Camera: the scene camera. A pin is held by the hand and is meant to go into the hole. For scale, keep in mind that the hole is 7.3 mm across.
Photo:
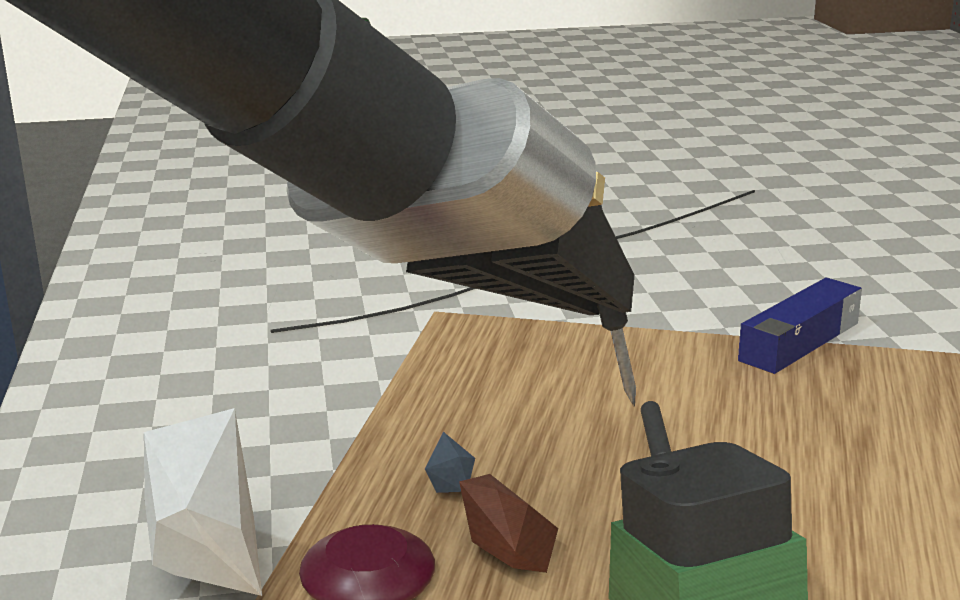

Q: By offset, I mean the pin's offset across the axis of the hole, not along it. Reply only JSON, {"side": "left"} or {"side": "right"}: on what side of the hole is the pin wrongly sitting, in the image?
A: {"side": "left"}

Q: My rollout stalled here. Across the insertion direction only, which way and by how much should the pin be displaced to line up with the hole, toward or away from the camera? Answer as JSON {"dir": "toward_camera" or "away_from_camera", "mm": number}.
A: {"dir": "toward_camera", "mm": 9}

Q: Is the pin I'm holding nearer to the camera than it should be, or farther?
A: It's farther than it should be.

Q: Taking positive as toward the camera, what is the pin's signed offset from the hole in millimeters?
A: -9 mm

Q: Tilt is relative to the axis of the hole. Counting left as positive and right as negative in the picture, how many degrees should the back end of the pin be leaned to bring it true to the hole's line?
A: -9.3°
